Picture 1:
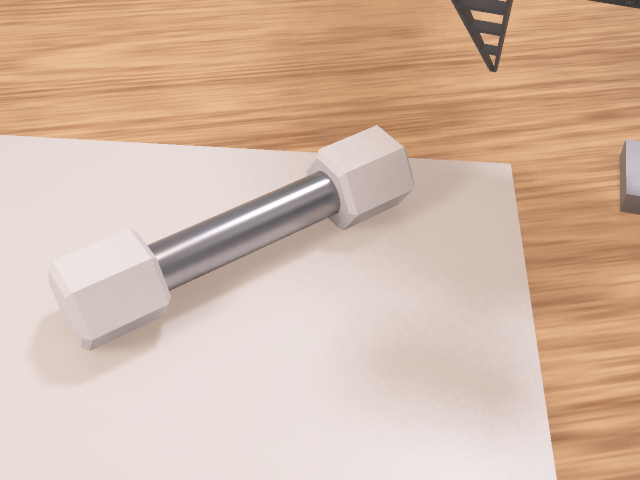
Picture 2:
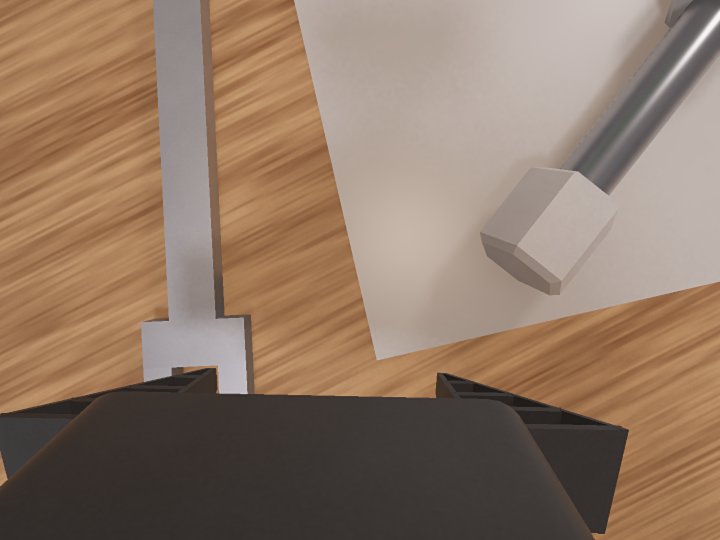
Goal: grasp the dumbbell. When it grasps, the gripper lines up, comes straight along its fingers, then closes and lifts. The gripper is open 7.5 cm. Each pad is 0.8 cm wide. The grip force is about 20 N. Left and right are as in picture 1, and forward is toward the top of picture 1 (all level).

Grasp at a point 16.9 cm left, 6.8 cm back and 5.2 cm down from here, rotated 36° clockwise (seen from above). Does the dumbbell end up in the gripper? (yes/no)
yes
